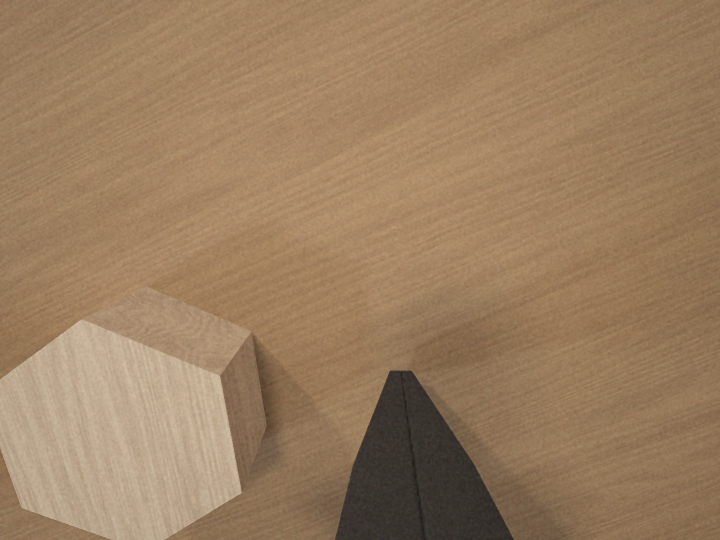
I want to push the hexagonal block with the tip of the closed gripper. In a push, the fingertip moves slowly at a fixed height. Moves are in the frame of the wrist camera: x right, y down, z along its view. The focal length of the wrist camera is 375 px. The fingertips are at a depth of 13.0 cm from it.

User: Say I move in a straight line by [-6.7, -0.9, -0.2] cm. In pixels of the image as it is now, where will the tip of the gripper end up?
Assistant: [202, 352]

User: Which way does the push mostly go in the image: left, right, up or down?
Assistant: left

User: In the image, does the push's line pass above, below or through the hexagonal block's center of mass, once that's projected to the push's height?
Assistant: Above it

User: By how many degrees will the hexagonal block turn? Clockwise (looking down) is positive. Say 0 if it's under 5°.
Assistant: -9
